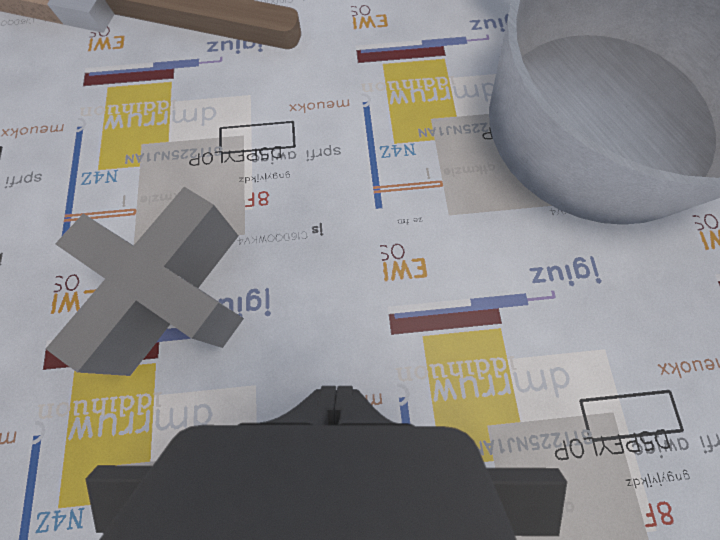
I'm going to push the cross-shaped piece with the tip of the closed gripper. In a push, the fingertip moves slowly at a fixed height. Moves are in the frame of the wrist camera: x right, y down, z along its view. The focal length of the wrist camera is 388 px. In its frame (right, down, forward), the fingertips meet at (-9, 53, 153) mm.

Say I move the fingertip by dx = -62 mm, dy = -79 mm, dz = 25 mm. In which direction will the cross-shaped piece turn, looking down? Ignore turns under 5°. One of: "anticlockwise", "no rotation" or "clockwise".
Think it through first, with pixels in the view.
The push goes from (337, 405) to (205, 214).
In the view, it goes mostly up.
The center of mass is at (156, 283).
The push's line passes right of the center of mass.
Pushing up, right of the center of mass, turns it counterclockwise.
Answer: anticlockwise

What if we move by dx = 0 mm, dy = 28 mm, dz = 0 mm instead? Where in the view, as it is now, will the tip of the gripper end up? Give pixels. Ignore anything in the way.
(336, 477)
